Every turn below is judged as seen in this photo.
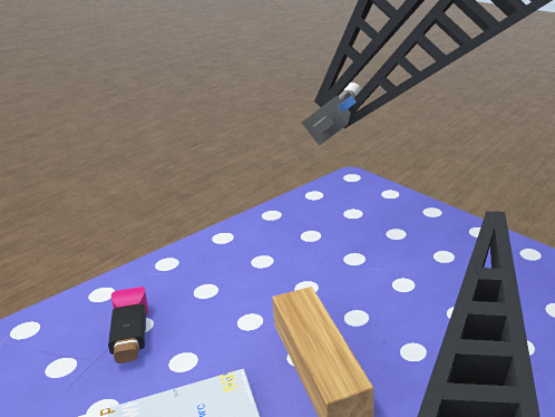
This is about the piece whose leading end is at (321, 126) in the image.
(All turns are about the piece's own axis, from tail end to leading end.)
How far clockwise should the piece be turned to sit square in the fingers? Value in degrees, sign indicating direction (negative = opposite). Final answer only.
-11

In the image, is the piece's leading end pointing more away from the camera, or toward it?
toward
